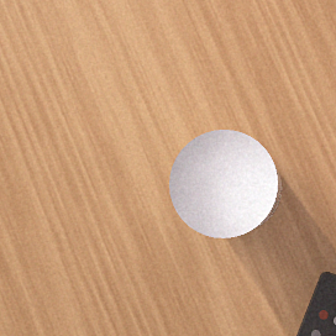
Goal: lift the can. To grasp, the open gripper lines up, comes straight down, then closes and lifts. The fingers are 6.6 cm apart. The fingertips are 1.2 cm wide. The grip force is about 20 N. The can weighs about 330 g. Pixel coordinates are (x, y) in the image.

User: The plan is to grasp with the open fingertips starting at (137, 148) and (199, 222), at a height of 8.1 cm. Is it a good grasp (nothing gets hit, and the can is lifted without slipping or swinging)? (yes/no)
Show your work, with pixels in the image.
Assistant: Way in: a finger hits the can at (188, 225).
Answer: no
